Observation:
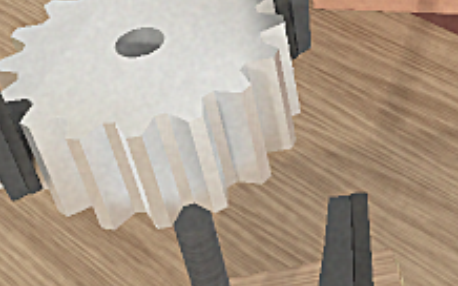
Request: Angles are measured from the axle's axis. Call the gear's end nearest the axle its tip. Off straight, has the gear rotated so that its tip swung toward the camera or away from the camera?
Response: Toward the camera
